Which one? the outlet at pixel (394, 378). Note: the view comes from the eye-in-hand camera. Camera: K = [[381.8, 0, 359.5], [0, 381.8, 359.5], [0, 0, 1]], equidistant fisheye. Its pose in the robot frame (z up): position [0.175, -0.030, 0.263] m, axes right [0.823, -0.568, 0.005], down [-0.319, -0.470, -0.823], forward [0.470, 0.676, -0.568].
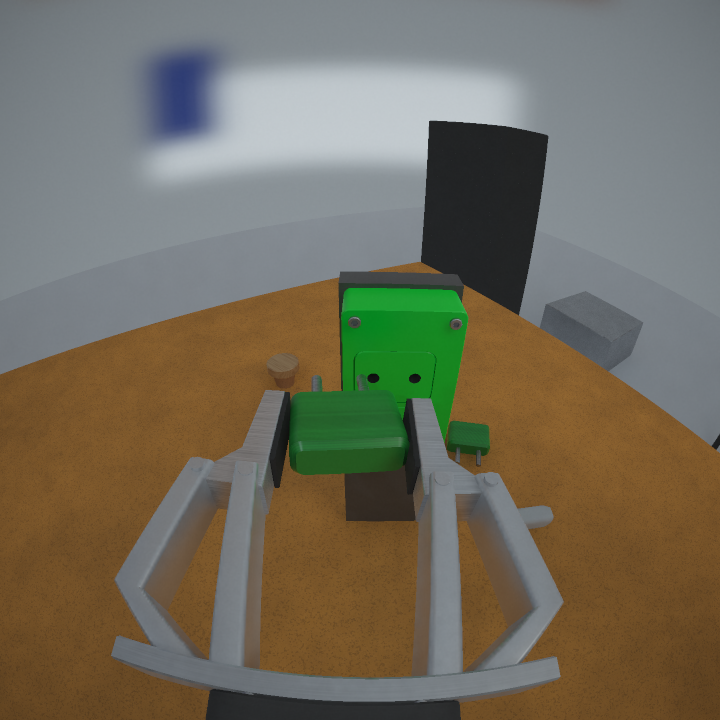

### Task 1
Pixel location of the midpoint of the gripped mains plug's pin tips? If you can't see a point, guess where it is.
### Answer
(338, 378)
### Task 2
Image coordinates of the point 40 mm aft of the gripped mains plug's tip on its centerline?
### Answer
(348, 443)
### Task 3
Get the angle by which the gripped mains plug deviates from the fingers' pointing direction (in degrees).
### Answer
8 deg
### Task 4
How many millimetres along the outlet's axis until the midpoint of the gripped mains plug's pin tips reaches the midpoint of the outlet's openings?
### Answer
9 mm
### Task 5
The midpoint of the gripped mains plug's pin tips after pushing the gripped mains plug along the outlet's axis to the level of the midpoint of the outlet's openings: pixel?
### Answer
(340, 365)
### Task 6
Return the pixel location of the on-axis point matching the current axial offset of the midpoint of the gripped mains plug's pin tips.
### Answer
(395, 391)
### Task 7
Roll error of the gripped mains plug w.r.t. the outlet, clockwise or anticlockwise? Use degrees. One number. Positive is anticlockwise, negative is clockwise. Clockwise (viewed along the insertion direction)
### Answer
-3
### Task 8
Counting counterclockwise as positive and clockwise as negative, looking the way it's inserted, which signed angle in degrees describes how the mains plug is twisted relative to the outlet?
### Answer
-3°
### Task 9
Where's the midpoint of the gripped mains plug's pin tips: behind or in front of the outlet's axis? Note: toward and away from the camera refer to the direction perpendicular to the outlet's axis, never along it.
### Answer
In front
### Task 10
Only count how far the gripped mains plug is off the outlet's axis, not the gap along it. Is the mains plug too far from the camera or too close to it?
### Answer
Too close to the camera, by 8 mm.
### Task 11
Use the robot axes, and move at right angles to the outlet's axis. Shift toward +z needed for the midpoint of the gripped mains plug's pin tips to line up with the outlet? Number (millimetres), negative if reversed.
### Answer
-7
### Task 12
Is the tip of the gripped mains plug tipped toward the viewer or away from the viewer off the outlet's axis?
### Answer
Away
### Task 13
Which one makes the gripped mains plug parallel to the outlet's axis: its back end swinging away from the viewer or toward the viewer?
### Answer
Away
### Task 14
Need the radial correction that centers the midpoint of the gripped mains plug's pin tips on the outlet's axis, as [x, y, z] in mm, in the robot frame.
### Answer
[19.9, -14.0, -7.0]
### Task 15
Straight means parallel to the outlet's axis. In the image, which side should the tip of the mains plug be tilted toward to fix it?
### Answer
Right
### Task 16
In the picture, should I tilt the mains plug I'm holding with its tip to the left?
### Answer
No
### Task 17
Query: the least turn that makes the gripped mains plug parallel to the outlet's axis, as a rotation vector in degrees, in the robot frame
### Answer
[3, -2, -8]
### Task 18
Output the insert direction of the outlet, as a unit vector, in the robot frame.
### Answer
[0.58, 0.82, 0.00]
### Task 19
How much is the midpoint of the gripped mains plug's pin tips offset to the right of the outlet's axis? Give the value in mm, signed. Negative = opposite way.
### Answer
-24
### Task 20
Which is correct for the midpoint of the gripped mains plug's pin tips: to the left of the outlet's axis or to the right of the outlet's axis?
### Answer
Left
